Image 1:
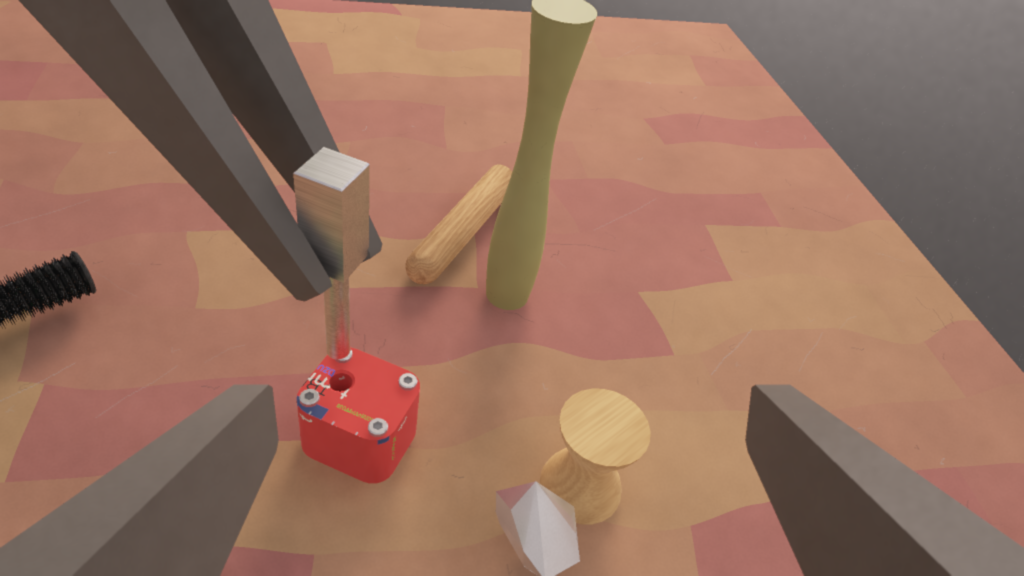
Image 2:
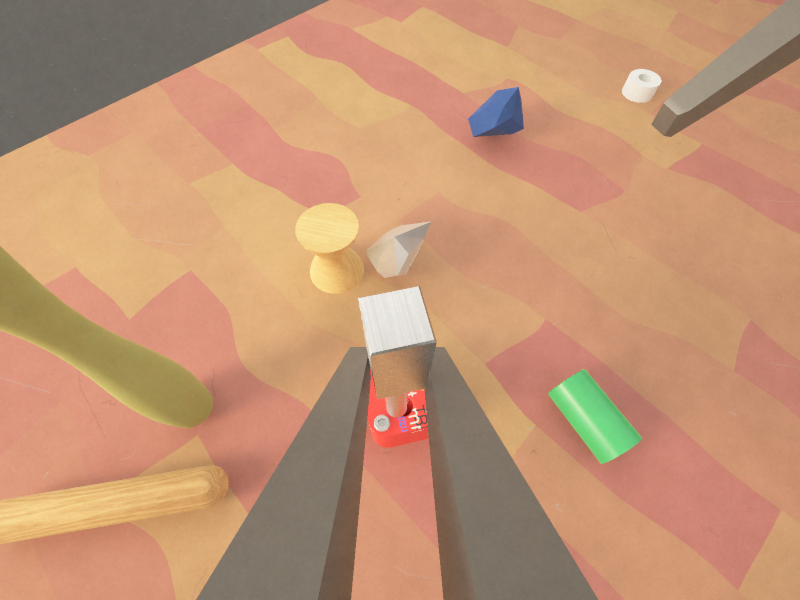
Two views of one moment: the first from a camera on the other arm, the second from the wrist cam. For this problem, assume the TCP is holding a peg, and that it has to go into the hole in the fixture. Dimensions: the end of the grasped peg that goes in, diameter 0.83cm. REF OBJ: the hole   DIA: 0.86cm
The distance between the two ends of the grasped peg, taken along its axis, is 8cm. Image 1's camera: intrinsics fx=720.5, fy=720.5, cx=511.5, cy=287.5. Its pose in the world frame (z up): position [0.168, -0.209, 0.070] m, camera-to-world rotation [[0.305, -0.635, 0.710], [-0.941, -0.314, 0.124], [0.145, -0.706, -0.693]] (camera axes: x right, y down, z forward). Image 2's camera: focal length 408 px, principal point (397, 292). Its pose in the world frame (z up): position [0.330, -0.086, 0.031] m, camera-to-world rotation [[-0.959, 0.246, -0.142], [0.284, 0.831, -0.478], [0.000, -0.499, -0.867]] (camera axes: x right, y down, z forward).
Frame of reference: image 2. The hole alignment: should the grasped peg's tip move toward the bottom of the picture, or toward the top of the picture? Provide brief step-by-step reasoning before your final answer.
Lower end at (396, 407), hole at (403, 405)
Gap along the axis ≈ 11.2 mm
Pushed straight in, it lands at (396, 414)
Its miss has a component of 8.2 px toward the bottom of the picture
Scale that way ≈ 2.37 px/mm
Offset = 8.2 / 2.37 = 3.5 mm
Final answer: up
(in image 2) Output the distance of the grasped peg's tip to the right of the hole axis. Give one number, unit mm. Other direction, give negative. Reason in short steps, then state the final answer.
Lower end at (396, 407), hole at (403, 405)
Gap along the axis ≈ 11.2 mm
Pushed straight in, it lands at (396, 414)
Its miss has a component of 6.6 px left
Scale that way ≈ 2.34 px/mm
Offset = 6.6 / 2.34 = 2.8 mm
Final answer: -2.8
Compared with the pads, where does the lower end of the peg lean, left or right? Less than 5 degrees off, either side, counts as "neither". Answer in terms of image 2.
neither
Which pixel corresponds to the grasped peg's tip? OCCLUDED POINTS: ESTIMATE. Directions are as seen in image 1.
(338, 351)
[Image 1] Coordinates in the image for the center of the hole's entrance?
(340, 380)
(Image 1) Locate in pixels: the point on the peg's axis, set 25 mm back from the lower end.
(336, 303)
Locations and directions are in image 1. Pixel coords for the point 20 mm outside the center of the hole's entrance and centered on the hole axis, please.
(339, 345)
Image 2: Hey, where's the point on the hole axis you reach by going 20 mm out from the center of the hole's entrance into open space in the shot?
(403, 392)
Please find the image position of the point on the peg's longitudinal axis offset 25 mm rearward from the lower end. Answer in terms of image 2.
(396, 389)
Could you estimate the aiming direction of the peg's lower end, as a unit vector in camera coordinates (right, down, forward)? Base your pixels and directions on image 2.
[0.00, 0.50, 0.87]
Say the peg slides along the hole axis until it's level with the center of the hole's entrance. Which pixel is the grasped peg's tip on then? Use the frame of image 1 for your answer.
(339, 371)
